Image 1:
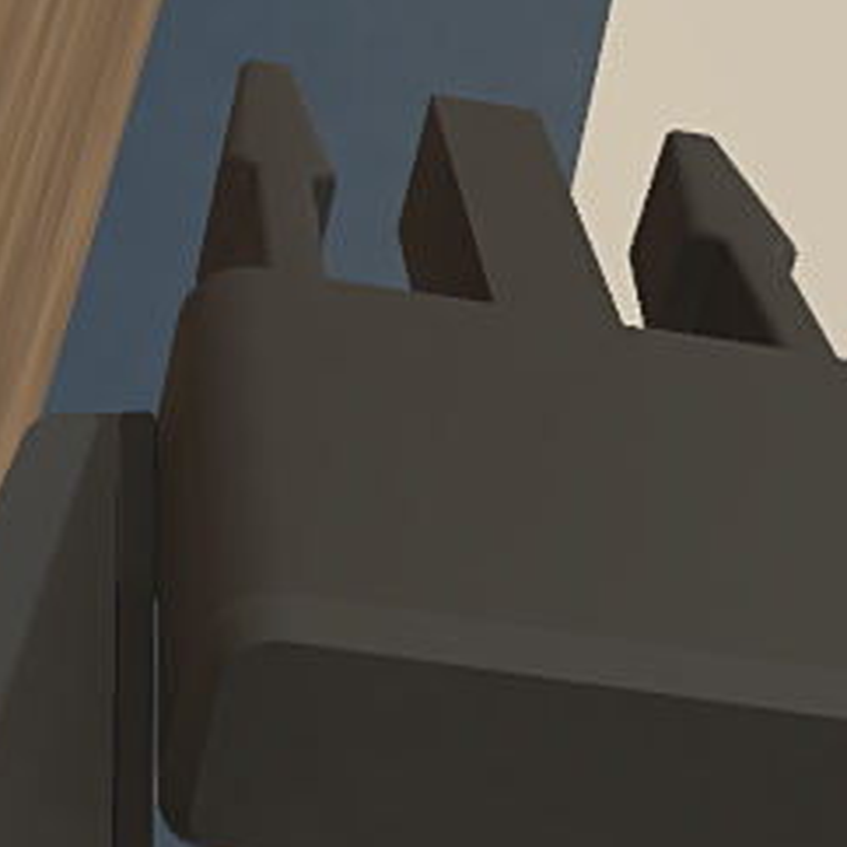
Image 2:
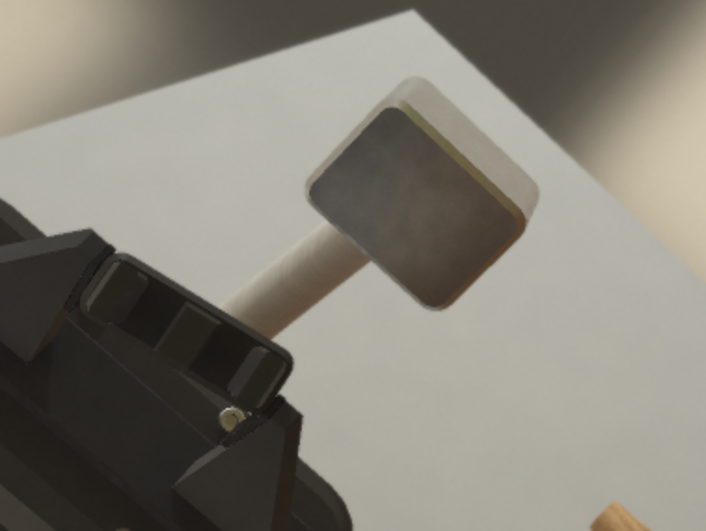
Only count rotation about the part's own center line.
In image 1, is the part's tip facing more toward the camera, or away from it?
Away
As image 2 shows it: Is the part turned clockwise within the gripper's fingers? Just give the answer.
No
